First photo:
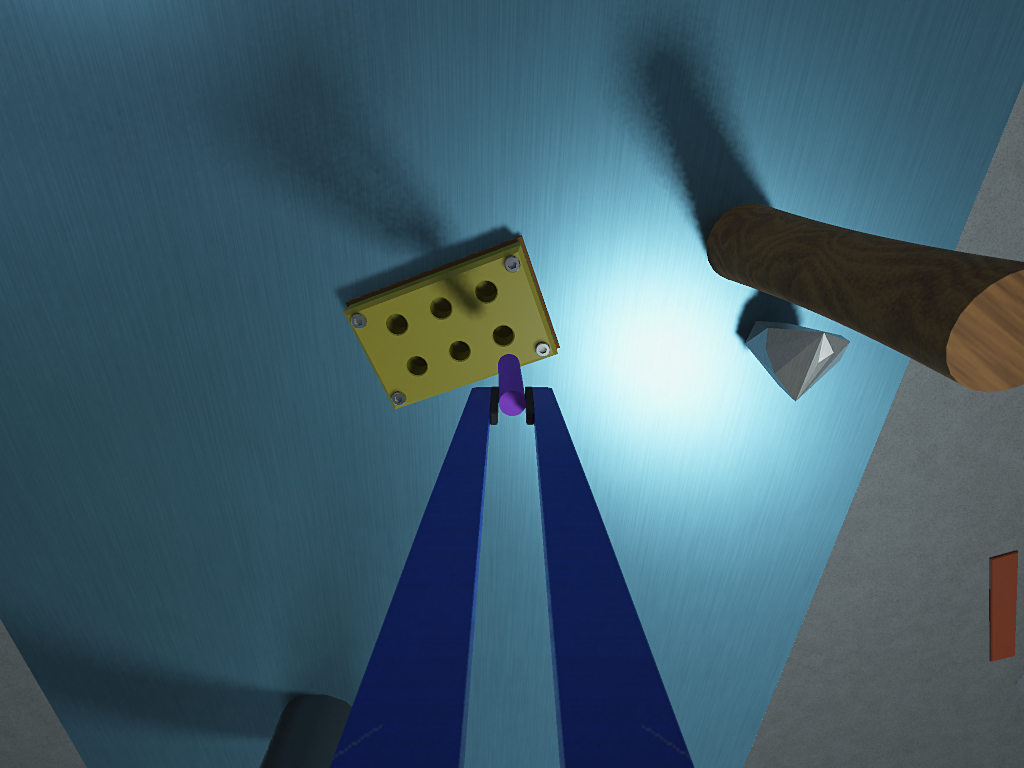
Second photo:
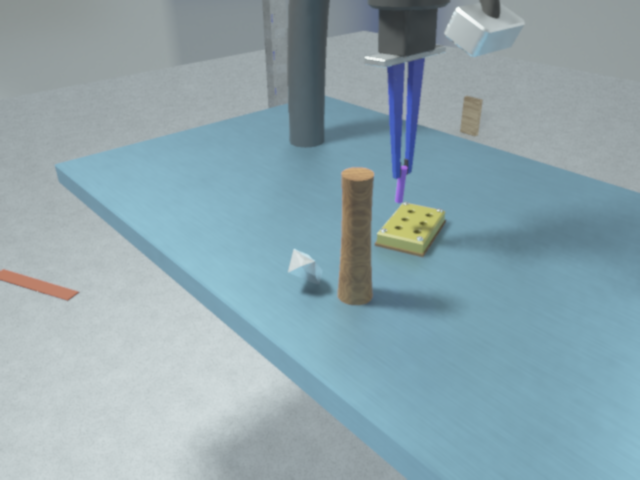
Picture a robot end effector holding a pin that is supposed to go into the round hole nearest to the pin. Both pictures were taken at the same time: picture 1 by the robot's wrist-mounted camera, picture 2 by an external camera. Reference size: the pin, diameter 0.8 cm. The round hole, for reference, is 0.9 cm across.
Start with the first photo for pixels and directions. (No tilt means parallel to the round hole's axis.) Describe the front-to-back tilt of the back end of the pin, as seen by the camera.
Leaning toward the camera
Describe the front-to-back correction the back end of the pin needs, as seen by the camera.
Leaning away from the camera
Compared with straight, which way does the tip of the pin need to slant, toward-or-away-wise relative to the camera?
Toward the camera
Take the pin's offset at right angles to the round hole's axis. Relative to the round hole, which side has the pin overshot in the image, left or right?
Right
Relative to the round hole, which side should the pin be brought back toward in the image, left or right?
Left
